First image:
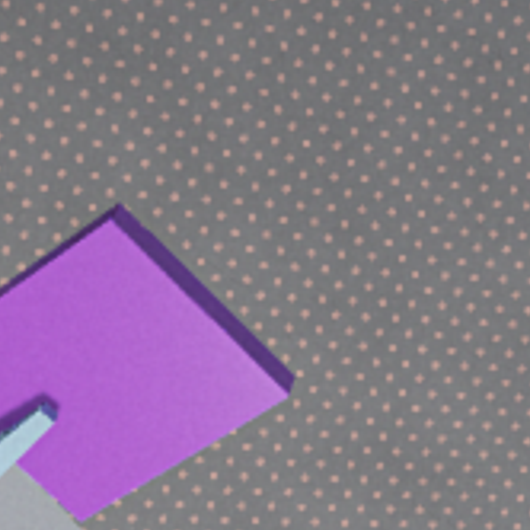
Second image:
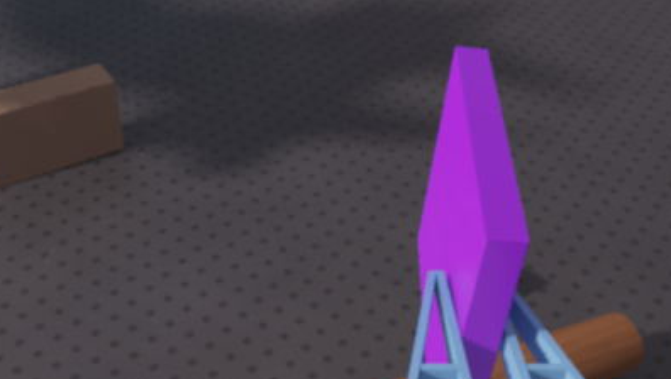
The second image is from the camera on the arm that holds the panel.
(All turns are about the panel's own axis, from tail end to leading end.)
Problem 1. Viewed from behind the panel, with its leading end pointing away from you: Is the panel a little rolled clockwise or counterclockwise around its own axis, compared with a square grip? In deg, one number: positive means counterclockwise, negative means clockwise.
-5
